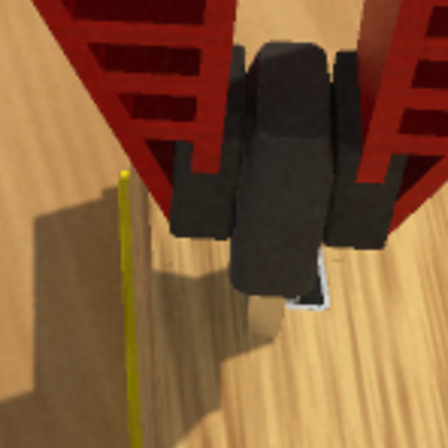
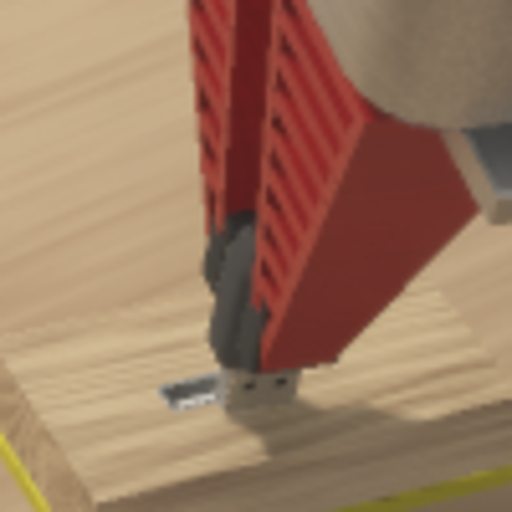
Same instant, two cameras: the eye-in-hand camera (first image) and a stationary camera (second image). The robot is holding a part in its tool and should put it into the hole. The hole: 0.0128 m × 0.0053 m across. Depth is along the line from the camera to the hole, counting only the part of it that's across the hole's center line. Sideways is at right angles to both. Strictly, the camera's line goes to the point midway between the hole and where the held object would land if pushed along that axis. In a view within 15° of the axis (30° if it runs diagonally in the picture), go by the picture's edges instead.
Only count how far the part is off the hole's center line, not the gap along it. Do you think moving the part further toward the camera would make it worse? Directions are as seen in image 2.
Yes
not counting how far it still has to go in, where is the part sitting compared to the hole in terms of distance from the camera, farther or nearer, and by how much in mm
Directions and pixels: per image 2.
nearer, 1.7 mm
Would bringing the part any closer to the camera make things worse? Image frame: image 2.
Yes
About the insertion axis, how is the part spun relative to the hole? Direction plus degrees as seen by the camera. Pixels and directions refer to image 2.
CW 5.7°
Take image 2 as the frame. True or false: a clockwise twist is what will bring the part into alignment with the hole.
False
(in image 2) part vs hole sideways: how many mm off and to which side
7.9 mm, right
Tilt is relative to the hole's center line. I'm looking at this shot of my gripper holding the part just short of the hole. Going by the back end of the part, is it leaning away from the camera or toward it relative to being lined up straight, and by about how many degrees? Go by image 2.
Toward the camera, 5.0°
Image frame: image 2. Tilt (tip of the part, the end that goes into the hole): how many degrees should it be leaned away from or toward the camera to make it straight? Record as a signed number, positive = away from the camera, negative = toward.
-5.0°
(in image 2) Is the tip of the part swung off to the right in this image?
No.
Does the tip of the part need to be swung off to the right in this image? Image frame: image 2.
Yes.
